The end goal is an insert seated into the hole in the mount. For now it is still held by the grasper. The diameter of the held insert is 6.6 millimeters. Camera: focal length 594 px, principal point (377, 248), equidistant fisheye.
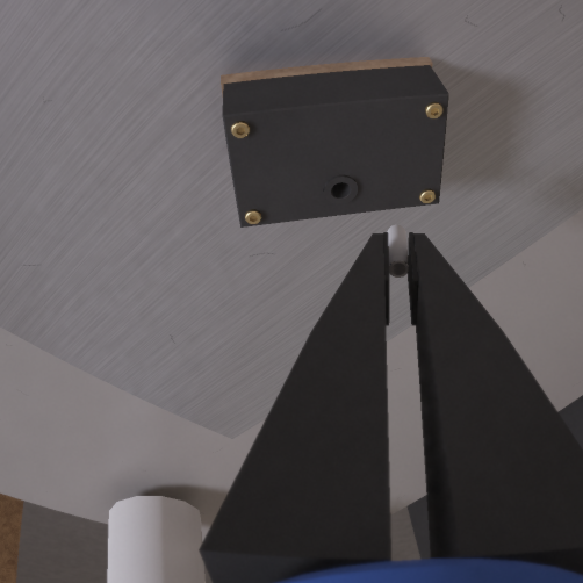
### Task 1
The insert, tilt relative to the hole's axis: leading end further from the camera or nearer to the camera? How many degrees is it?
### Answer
15 degrees further

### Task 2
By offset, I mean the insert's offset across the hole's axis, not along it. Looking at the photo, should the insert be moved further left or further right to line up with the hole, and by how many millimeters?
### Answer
Further left, 15 mm

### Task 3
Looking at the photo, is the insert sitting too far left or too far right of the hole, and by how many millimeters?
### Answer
Too far right, 15 mm

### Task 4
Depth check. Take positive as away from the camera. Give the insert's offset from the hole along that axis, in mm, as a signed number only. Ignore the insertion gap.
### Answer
+10

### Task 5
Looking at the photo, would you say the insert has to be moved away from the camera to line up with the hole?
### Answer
No

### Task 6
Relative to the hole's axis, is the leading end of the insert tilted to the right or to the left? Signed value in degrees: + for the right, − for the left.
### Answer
8

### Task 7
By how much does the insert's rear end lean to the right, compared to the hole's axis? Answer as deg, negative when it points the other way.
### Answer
-8

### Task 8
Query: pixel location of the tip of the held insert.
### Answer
(396, 233)

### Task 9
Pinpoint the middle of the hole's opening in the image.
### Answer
(341, 190)

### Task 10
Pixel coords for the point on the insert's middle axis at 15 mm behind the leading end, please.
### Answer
(397, 254)

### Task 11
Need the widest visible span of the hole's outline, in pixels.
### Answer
19

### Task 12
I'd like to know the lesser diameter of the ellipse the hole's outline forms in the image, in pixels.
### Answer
15

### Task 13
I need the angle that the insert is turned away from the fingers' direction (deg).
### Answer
0

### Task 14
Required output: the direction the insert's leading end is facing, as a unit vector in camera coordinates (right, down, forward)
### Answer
[0.00, -0.49, 0.87]

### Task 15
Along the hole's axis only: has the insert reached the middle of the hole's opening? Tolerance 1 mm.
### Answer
no

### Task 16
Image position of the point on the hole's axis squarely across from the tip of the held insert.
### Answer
(350, 224)

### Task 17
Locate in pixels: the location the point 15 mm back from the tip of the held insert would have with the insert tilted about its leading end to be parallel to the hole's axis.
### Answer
(406, 261)

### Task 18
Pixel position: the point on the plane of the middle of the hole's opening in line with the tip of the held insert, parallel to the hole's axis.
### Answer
(384, 199)
